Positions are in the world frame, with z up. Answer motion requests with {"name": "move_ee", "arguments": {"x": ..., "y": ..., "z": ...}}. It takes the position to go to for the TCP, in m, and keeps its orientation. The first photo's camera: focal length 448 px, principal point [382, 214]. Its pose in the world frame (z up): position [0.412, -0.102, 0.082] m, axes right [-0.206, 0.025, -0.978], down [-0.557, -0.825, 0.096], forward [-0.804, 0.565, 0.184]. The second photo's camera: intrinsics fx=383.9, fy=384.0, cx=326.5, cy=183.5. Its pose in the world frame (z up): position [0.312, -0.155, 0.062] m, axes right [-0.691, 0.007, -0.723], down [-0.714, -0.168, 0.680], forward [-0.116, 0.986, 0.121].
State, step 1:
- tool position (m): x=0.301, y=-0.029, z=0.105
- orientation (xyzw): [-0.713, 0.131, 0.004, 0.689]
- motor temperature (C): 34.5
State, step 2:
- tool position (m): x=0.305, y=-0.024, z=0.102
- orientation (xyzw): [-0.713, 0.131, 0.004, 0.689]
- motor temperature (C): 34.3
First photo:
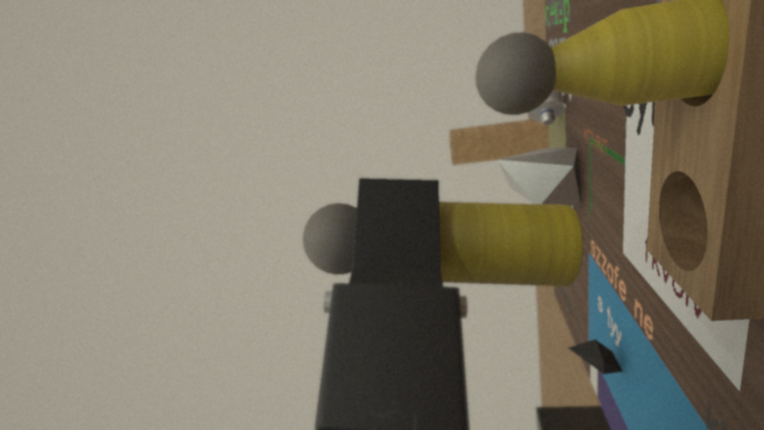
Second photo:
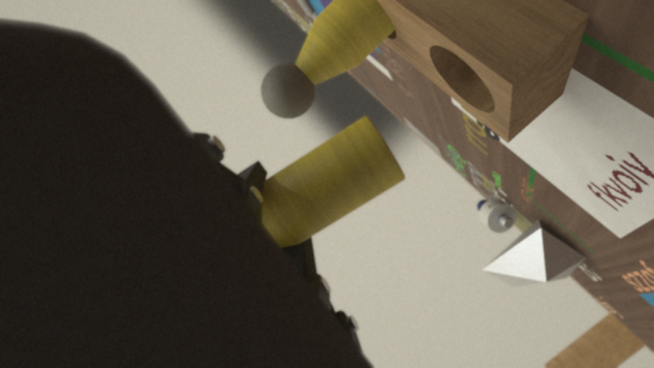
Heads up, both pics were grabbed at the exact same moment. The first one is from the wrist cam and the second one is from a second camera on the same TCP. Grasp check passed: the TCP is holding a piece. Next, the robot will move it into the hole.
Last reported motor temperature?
34.3 C

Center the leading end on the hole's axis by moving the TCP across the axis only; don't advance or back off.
{"name": "move_ee", "arguments": {"x": 0.303, "y": -0.018, "z": 0.102}}

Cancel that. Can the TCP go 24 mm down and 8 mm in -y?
{"name": "move_ee", "arguments": {"x": 0.305, "y": -0.032, "z": 0.078}}
